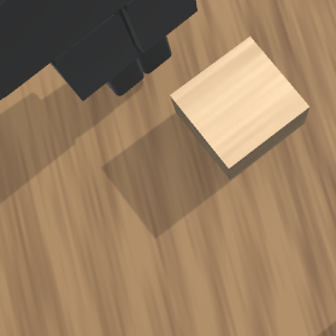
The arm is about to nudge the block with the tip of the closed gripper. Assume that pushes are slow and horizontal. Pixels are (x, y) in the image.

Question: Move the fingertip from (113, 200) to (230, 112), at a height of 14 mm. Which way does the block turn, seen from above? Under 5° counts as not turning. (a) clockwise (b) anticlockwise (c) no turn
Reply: c
